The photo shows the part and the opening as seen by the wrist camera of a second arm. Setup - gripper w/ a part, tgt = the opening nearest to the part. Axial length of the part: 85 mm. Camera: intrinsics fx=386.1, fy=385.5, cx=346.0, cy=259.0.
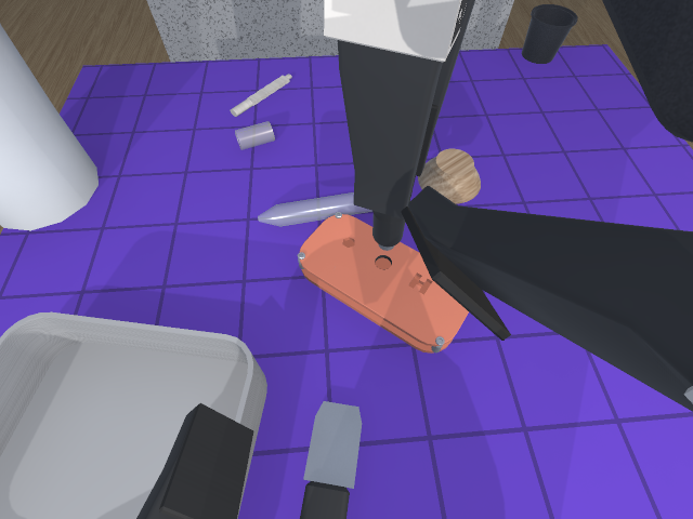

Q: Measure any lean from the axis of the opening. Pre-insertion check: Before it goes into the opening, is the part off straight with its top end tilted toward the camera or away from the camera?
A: Its top end is tilted 8° toward the camera.
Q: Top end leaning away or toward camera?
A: toward
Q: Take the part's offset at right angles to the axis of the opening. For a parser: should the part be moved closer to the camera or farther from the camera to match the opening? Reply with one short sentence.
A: It should be moved farther from the camera.
